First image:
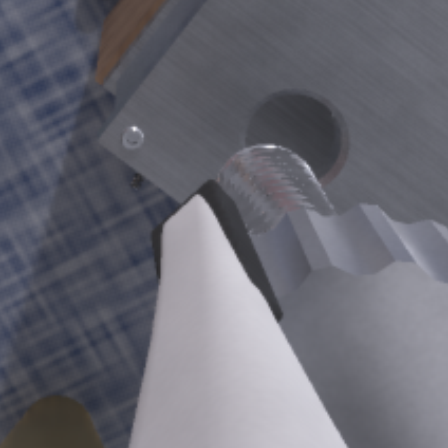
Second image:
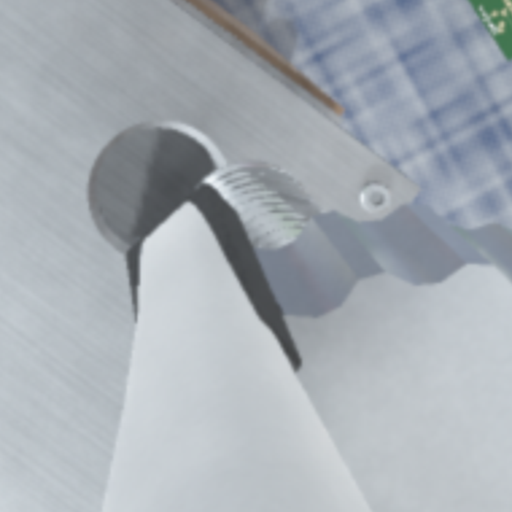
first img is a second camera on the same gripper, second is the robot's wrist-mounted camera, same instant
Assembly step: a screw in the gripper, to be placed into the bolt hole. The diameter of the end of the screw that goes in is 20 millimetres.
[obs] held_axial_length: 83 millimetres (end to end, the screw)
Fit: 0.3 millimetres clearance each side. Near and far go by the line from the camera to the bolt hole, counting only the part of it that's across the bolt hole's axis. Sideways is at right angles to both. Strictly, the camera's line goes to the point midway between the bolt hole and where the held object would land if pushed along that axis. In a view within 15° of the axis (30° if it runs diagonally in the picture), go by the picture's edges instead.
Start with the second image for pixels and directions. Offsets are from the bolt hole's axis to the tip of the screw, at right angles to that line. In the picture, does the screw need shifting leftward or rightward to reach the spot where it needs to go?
It needs shifting leftward.
